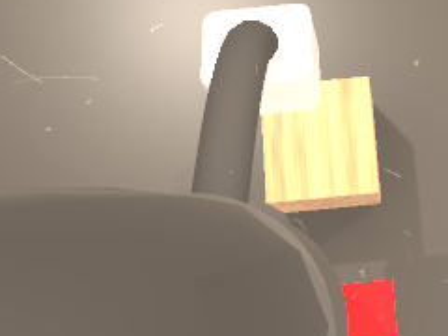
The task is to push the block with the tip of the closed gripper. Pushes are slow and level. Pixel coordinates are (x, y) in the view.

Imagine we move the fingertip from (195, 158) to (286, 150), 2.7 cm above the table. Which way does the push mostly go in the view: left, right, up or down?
right

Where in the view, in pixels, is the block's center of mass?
(324, 148)

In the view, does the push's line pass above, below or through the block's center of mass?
Through it

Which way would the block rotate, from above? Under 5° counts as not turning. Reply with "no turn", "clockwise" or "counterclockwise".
no turn
